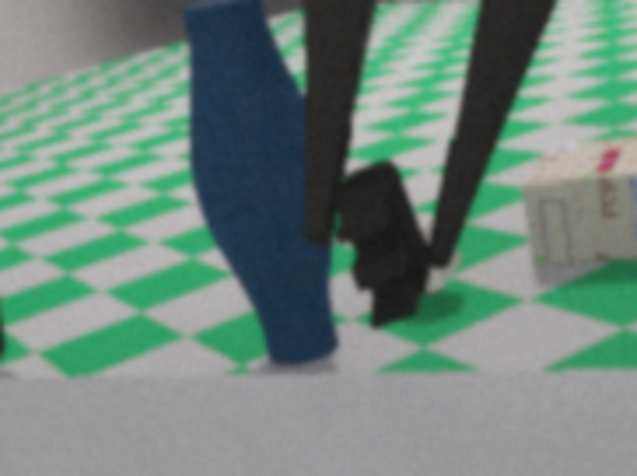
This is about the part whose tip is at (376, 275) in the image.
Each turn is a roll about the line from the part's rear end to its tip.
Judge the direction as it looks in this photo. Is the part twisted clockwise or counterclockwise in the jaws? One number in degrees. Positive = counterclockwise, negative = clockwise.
31
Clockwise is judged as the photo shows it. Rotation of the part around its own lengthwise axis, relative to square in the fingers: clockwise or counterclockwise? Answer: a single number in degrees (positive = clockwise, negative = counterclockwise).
-31
